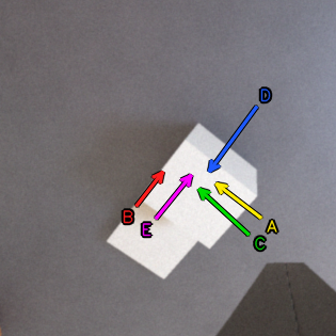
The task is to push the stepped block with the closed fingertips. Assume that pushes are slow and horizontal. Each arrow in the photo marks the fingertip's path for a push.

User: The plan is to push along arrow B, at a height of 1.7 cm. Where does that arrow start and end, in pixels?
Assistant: From (136, 205) to (162, 172)

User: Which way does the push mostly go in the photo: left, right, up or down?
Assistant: up

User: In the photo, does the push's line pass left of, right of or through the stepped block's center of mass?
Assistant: Left of it

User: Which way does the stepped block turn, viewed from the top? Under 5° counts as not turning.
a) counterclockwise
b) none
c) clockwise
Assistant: c
